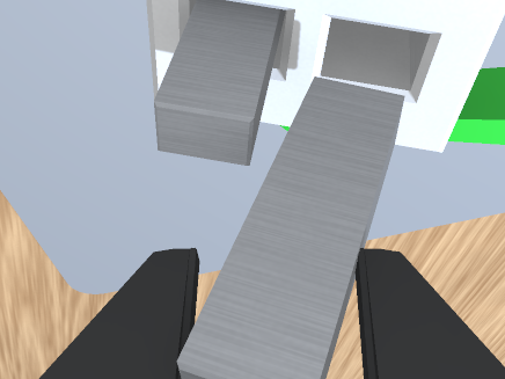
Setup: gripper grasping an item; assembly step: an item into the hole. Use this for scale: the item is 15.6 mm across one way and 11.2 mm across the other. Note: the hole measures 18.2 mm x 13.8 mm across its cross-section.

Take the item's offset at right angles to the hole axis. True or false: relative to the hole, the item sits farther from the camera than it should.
True
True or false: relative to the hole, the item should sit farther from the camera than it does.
False
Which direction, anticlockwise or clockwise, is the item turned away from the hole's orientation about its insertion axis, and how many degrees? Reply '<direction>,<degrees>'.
anticlockwise,5.4
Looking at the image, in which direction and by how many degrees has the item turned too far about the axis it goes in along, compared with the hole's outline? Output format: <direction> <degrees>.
counterclockwise 5.4
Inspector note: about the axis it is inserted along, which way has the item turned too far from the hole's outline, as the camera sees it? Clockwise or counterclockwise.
counterclockwise
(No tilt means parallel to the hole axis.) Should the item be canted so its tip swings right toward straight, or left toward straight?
Left
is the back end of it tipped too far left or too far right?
left
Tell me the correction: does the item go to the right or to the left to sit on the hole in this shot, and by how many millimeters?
To the right, 2.3 millimeters
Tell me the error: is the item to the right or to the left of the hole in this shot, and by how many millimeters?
To the left, 2.3 millimeters
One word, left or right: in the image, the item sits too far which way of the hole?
left
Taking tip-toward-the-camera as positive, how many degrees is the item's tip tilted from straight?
-2.1 degrees
